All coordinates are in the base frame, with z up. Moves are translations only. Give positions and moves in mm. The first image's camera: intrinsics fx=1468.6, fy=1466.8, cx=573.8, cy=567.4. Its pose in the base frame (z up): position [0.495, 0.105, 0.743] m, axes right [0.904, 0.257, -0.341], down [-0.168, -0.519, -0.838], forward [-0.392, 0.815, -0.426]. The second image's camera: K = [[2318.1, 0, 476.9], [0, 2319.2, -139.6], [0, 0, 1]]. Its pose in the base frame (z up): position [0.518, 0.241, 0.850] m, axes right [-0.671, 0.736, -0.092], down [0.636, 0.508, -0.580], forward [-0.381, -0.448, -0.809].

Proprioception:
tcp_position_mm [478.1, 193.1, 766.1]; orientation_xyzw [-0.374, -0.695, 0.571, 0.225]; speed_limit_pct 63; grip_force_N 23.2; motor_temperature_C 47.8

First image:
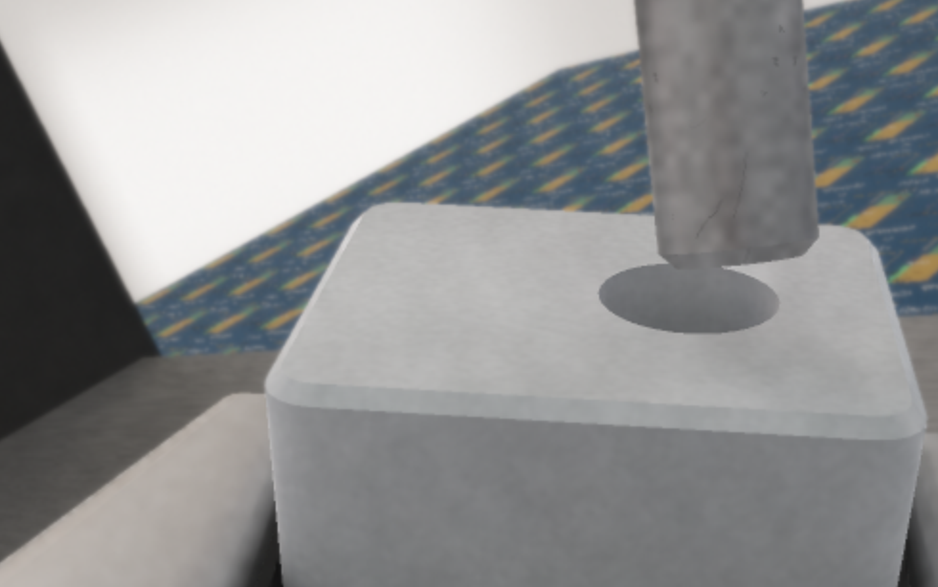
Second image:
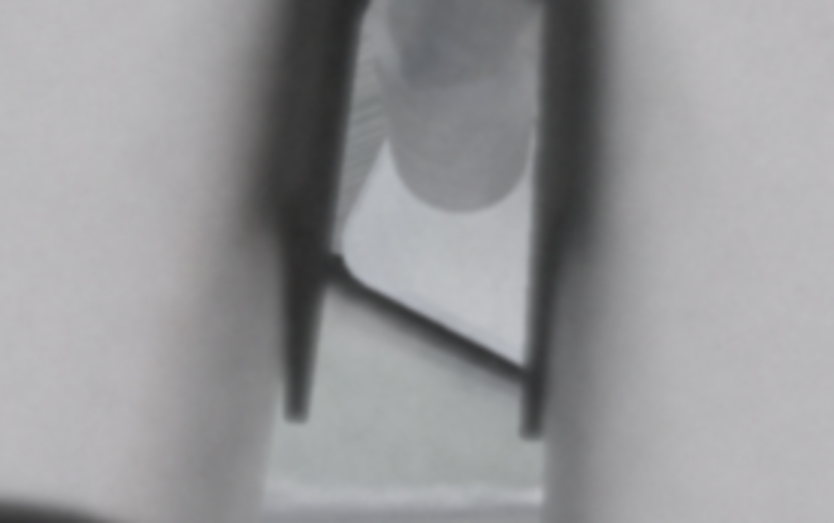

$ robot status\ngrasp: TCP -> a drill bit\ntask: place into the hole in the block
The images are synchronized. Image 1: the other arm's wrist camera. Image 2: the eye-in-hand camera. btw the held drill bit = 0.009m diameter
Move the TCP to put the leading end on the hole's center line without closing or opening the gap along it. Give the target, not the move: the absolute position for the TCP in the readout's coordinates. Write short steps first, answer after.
Now at [478.1, 193.1, 766.1]
Move by [-3.7, 7.6, 1.5]
x: 478.1 - 3.7 = 474.4
y: 193.1 + 7.6 = 200.7
z: 766.1 + 1.5 = 767.6
Answer: [474.4, 200.7, 767.6]
